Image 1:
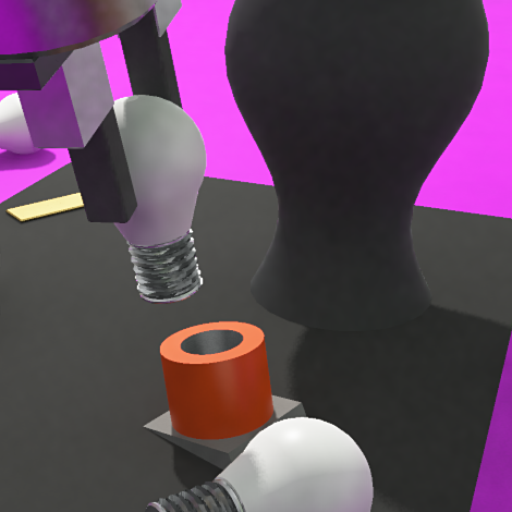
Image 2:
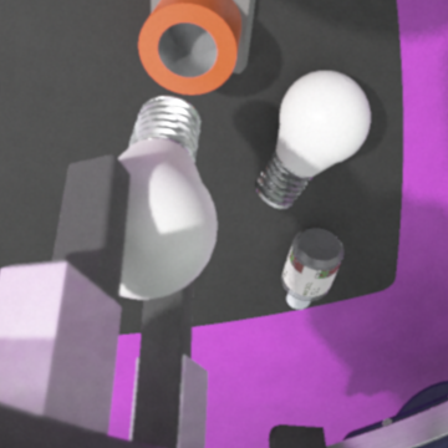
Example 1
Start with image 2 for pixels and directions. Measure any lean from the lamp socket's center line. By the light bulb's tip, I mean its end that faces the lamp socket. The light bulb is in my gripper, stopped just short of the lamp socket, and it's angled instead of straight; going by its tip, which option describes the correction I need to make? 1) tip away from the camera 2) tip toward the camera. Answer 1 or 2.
1

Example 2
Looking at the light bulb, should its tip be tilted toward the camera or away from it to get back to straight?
away

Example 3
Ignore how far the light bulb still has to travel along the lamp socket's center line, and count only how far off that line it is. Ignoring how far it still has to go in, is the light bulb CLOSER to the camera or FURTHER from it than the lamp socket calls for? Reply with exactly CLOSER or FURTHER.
FURTHER

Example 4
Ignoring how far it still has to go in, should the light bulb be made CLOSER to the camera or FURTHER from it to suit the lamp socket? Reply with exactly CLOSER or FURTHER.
CLOSER

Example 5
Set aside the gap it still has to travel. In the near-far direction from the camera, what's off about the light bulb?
It's too far from the camera.

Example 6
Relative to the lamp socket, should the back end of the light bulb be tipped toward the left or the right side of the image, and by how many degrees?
Toward the left side, 5.7 degrees
